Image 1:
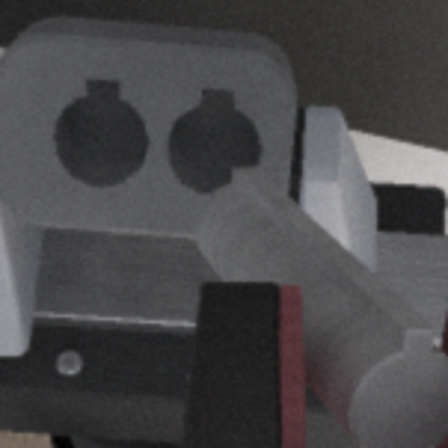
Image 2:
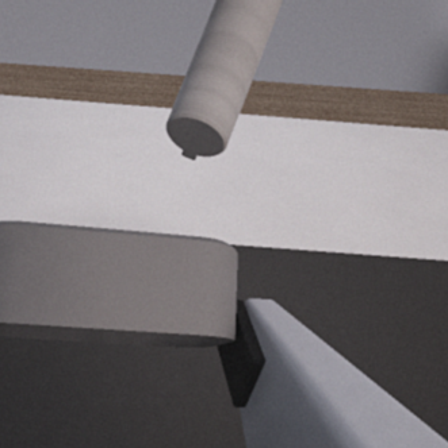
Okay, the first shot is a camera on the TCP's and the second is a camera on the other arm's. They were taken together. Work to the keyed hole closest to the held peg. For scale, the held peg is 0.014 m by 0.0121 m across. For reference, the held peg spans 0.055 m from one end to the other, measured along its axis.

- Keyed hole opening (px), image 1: (213, 150)
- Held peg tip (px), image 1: (237, 224)
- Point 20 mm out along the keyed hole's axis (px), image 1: (210, 188)
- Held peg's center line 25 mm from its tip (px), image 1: (302, 294)
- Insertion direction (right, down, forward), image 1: [0.00, -0.39, 0.92]
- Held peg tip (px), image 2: (195, 138)
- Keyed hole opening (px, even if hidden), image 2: (165, 256)
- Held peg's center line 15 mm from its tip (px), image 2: (222, 69)
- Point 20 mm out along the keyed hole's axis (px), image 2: (169, 155)
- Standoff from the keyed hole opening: 21.5 mm
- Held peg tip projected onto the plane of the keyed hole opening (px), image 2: (190, 251)
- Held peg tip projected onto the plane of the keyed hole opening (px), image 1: (238, 179)

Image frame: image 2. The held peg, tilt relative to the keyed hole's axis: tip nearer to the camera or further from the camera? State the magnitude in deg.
3 deg nearer

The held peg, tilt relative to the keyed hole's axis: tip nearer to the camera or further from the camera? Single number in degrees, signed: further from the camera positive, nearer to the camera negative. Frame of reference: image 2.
-3

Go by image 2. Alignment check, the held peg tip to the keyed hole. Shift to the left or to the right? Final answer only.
Left

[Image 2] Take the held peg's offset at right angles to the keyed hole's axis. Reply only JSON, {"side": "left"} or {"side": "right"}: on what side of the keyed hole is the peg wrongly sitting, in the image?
{"side": "right"}

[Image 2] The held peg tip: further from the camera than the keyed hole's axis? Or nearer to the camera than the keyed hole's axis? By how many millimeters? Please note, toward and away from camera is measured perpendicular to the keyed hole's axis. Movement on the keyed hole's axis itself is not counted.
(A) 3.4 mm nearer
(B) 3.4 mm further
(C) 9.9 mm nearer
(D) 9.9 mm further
A

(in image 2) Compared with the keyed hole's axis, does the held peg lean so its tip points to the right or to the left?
Left

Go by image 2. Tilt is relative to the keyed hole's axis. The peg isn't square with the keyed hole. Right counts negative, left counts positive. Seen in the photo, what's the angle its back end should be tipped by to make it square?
18°

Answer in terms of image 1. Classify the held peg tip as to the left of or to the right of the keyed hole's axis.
Right

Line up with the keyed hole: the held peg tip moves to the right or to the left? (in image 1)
Left
